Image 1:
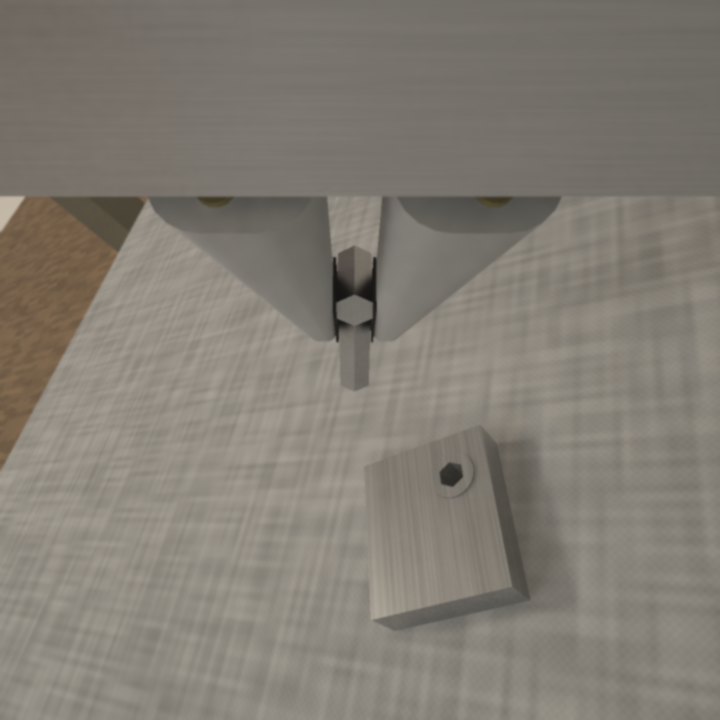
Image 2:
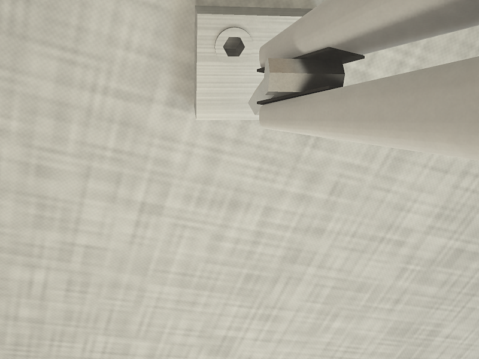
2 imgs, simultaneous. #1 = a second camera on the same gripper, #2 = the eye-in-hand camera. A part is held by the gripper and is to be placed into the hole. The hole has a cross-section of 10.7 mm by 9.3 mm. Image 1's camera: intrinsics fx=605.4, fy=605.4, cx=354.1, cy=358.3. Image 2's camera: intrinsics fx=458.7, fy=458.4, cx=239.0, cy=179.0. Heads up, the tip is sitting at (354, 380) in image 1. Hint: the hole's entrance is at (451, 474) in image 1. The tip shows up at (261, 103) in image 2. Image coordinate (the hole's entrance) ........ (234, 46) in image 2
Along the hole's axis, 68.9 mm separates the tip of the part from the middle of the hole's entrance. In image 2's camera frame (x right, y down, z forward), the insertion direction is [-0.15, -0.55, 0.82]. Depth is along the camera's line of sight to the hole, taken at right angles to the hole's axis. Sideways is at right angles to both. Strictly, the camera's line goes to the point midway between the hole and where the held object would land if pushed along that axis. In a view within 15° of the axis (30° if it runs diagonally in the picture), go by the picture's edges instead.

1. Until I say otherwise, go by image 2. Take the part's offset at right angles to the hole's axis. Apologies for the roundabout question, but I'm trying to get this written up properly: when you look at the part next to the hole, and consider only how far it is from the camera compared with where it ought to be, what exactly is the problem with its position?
It's too close to the camera
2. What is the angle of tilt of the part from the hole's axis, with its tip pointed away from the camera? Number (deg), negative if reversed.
31
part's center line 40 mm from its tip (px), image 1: (354, 276)
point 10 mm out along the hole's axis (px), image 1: (439, 463)
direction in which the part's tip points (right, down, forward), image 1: [0.00, 0.69, 0.72]
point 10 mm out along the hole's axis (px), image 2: (237, 53)
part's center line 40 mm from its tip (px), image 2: (284, 78)
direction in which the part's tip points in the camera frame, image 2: [-0.10, 0.00, 0.99]
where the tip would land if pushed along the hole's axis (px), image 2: (234, 43)
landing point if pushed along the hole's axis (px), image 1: (454, 473)
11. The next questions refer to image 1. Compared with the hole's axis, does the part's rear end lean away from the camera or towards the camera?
towards
